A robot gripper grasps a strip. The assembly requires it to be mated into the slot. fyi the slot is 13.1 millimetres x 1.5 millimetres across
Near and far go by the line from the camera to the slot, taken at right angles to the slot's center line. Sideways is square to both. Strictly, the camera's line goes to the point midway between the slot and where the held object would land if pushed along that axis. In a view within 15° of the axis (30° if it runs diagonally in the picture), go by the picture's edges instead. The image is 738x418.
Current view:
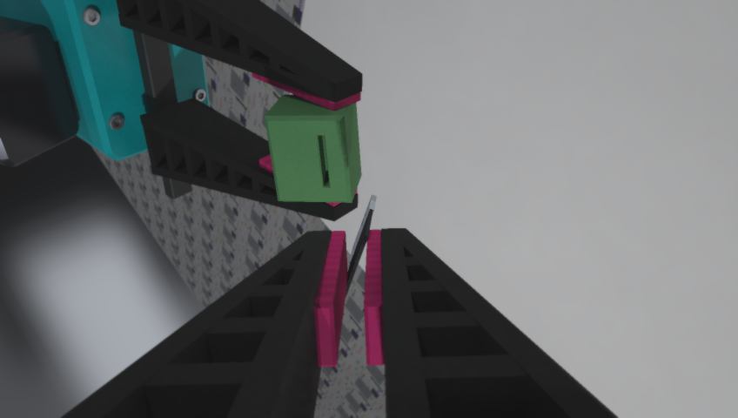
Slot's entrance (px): (323, 162)
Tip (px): (364, 221)
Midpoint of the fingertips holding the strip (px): (357, 253)
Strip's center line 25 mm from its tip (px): (354, 268)
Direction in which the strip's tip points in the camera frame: [0.06, -0.30, 0.95]
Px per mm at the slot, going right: 4.3
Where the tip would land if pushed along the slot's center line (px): (374, 189)
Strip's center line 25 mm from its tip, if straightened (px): (342, 295)

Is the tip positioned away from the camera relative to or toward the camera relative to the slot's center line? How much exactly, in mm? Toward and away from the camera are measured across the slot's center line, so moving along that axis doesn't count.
Away, 2 mm

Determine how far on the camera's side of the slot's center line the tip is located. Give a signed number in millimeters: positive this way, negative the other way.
-2

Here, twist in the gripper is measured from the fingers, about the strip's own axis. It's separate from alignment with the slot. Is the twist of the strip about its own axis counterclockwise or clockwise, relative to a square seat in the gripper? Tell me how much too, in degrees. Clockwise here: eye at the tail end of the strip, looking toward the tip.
Clockwise, 21 degrees

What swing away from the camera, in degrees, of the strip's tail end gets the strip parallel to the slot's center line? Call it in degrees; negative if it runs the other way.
14

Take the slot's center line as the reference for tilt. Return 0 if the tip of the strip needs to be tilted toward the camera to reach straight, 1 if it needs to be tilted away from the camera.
0

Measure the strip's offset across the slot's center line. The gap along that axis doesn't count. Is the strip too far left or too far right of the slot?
right

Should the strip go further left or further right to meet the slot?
left

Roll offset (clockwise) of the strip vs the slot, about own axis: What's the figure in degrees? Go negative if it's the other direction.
21

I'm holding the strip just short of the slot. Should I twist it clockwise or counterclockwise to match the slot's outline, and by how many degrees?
Counterclockwise, 21 degrees.
